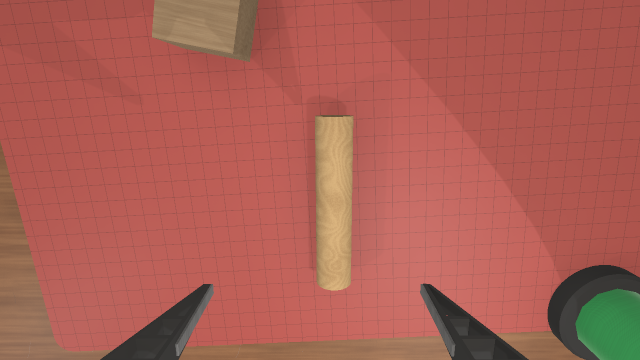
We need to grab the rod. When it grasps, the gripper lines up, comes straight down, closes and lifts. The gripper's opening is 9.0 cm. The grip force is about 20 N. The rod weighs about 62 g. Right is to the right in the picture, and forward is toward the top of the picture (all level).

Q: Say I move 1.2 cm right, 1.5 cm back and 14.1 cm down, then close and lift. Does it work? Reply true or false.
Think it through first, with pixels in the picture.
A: Open fingertips: (280, 214) and (387, 214)
Their height above the table: 1.4 cm
Way in: clear.
The fingers overlap it by 1.6 cm from their tips.
Width at the pads: 2.9 cm
Once gripped, the pads press on it head-on.
Weight: about 62 g
Center of mass: (333, 203), 1.0 cm horizontally from the middle of where it's gripped
The pads can hold that.
Answer: true
